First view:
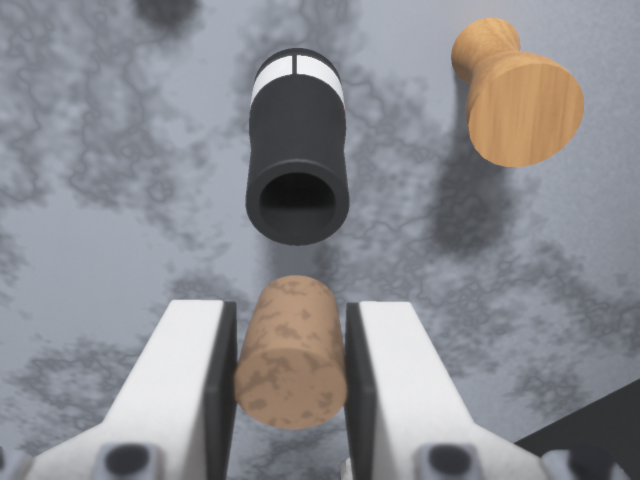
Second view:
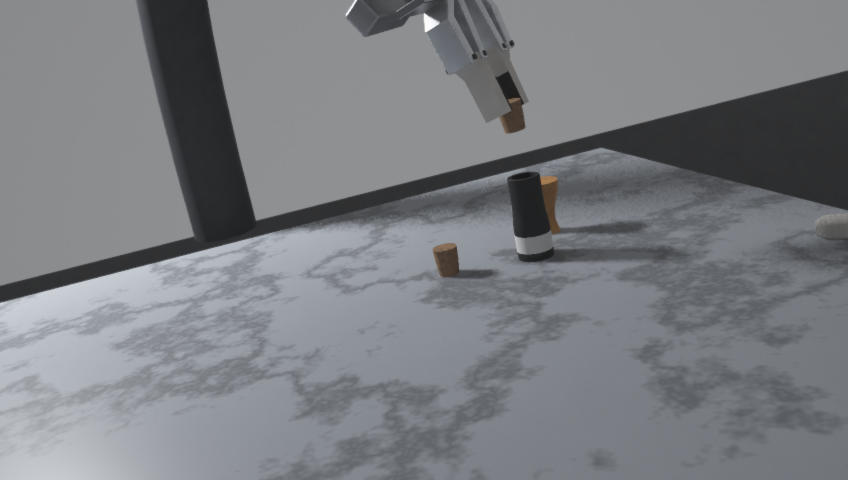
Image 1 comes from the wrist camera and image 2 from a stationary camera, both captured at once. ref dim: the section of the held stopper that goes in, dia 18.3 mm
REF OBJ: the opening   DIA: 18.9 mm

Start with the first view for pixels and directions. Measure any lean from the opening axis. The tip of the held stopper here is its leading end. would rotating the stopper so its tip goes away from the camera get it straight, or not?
no
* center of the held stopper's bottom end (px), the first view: (297, 307)
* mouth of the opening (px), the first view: (297, 205)
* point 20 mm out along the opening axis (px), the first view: (297, 257)
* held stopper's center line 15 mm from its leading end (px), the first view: (292, 360)
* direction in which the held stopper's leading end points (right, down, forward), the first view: [0.04, -0.55, 0.83]
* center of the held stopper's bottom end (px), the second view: (515, 130)
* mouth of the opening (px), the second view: (523, 175)
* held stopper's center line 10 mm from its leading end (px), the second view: (511, 117)
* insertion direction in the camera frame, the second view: [0.19, 0.94, 0.28]
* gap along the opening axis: 36 mm
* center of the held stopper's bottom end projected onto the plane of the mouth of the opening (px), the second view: (523, 175)
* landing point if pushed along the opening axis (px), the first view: (297, 205)
